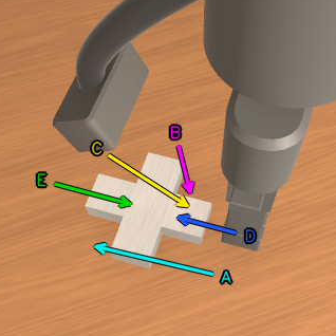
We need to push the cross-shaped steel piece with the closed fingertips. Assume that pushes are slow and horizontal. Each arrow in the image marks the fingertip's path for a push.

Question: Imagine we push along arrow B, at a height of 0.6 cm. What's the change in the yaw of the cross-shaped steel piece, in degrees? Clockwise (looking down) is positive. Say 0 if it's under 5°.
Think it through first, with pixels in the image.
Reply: The push goes from [178, 146] to [190, 191].
In the image, it goes mostly down.
The center of mass is at [149, 208].
The push's line passes right of the center of mass.
Pushing down, right of the center of mass, turns it clockwise.
Answer: 21
